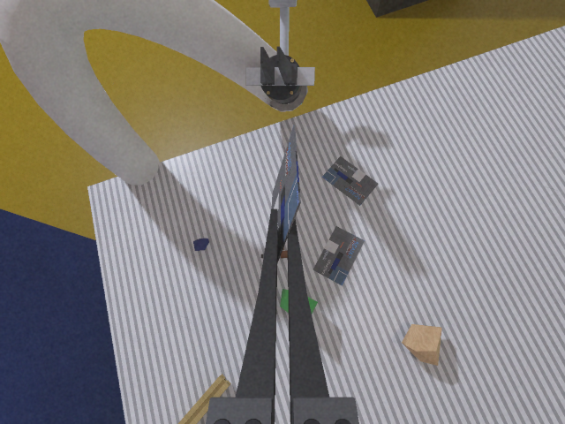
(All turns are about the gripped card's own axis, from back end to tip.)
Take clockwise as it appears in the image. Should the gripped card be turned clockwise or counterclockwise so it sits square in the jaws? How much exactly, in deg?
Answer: counterclockwise, 16°
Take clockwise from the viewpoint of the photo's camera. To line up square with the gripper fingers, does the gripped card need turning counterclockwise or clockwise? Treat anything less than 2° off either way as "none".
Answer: counterclockwise
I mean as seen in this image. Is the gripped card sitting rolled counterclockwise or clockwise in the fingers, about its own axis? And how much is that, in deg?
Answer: clockwise, 16°
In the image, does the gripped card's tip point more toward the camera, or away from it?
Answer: away
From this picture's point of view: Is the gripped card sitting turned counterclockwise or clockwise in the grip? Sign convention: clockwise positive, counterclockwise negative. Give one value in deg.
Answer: 16
